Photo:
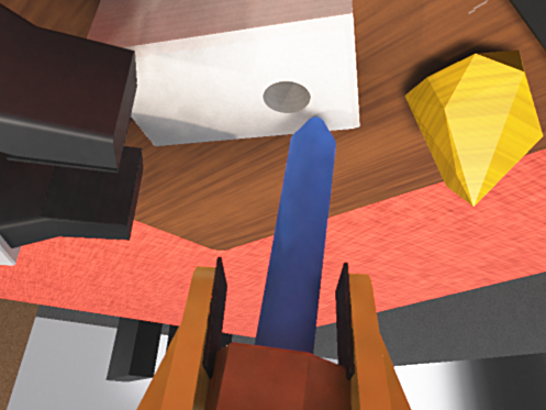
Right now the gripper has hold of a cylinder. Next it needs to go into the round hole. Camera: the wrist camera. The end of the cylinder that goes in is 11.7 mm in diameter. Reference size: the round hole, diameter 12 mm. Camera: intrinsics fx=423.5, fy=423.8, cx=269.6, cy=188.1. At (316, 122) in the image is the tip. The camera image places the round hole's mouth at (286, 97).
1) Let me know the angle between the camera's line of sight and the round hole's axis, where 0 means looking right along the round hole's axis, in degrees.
49°
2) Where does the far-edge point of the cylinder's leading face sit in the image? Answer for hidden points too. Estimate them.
(315, 127)
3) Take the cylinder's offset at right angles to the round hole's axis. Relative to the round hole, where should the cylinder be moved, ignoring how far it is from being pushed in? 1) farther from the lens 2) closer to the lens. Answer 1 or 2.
2
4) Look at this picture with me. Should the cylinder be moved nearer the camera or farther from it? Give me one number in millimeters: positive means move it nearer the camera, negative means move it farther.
+8.0 mm
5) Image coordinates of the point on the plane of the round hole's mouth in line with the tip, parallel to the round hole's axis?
(316, 118)
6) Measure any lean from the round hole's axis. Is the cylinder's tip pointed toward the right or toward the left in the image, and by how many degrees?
Toward the right, 6°
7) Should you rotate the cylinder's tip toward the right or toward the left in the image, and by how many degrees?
Toward the left, 6°
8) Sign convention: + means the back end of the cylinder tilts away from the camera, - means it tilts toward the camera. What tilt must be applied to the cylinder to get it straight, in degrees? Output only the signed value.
+2
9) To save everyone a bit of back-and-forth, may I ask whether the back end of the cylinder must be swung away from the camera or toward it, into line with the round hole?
Away
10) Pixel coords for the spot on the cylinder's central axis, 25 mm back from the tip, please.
(304, 204)
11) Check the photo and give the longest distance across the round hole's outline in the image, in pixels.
48 px
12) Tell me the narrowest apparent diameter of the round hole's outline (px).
32 px
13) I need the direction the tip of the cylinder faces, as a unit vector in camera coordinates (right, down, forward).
[0.17, -0.85, 0.50]
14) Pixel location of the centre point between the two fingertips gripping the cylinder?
(281, 274)
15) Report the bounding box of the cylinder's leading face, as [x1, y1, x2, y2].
[308, 116, 324, 127]
